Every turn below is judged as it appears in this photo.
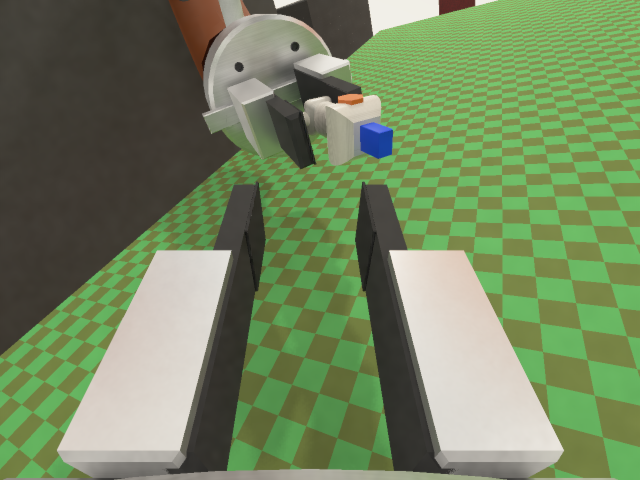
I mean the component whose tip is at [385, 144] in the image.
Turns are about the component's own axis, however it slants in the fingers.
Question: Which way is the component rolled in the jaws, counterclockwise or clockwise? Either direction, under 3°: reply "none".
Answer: Clockwise
